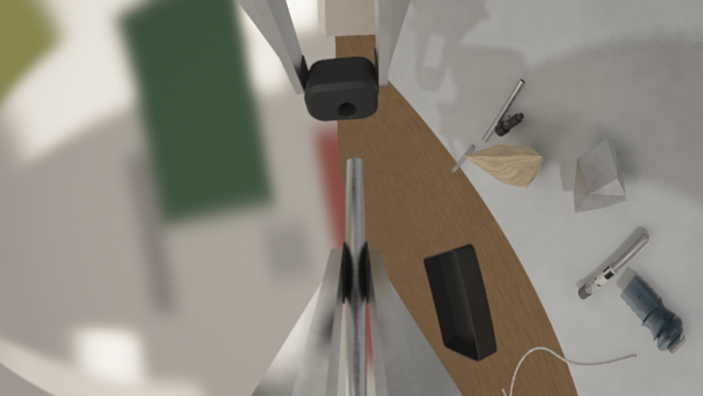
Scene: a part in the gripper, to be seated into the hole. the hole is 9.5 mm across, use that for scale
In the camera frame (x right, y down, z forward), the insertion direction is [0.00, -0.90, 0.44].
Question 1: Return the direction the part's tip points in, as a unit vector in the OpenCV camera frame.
[0.00, -0.92, 0.39]
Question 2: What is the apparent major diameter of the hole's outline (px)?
20 px
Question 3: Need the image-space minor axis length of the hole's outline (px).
14 px
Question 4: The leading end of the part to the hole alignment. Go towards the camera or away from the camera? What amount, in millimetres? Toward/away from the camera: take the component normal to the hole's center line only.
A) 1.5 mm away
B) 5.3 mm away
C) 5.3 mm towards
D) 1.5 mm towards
C
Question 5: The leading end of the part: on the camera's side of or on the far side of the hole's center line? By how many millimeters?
Far side, 5.3 mm
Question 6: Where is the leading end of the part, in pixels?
(354, 162)
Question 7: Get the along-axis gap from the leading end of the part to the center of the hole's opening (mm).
26.6 mm
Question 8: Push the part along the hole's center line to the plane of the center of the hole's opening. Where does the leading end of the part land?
(354, 118)
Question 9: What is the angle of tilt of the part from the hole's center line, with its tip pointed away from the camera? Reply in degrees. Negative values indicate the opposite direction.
-3
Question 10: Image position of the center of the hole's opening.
(347, 110)
